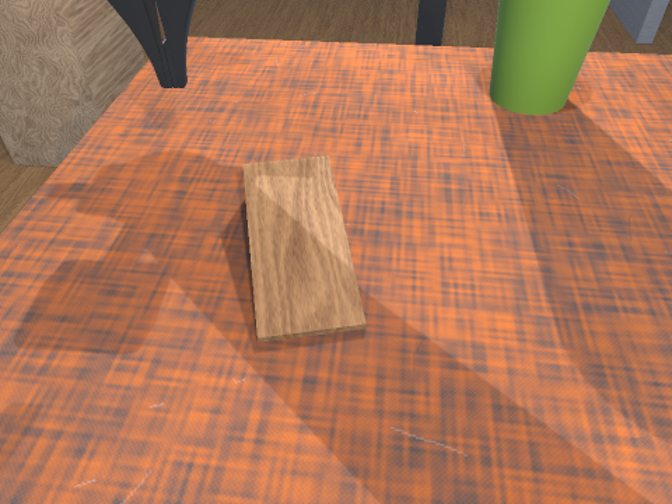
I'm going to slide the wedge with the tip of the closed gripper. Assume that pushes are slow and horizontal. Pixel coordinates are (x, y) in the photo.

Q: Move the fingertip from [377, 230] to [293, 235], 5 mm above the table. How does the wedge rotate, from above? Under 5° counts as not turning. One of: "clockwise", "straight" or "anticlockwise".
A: clockwise
